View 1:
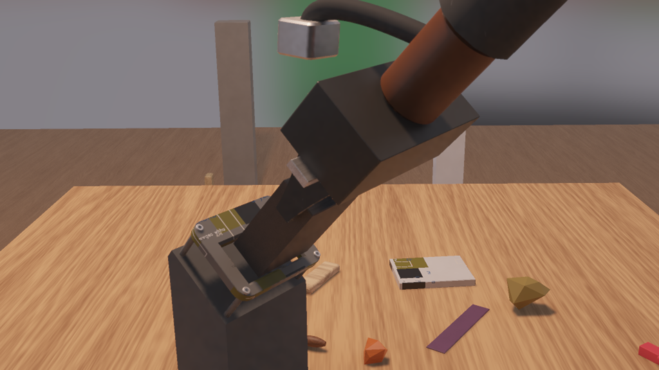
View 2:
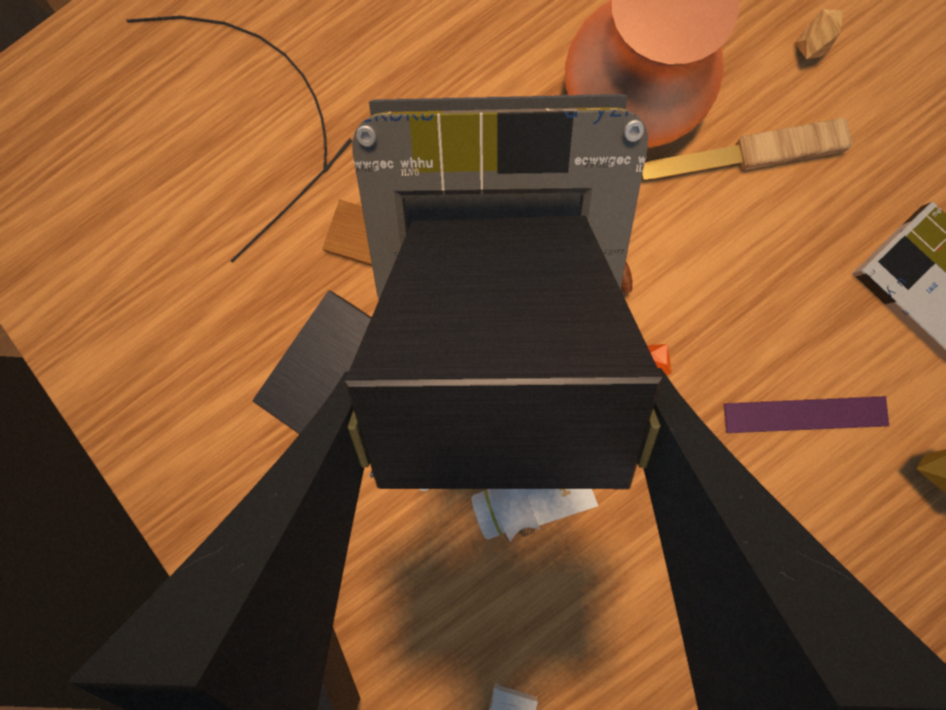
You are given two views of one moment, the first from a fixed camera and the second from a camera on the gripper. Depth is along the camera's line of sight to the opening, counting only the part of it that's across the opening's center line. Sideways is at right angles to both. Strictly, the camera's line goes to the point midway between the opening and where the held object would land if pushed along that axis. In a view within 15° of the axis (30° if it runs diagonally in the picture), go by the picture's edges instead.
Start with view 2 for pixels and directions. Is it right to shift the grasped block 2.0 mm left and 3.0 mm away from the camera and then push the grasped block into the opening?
Not yet. That move goes the wrong way. Shift the grasped block 2.0 mm left and 3.0 mm toward the camera. Then guide it straight in.
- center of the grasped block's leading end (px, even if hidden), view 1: (270, 248)
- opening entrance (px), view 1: (263, 249)
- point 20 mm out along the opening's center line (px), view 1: (275, 234)
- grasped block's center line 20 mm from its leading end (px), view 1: (283, 233)
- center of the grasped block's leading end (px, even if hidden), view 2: (498, 262)
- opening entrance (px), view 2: (492, 248)
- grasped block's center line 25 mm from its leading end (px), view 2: (498, 299)
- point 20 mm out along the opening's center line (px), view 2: (492, 273)
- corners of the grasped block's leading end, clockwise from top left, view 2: (414, 222), (582, 217), (573, 299), (425, 302)
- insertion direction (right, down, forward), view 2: [0.02, -0.58, 0.81]
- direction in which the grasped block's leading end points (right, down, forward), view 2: [0.03, -0.61, 0.79]
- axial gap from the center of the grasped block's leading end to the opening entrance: 5.2 mm
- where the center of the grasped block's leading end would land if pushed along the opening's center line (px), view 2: (498, 256)
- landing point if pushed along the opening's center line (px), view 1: (267, 251)
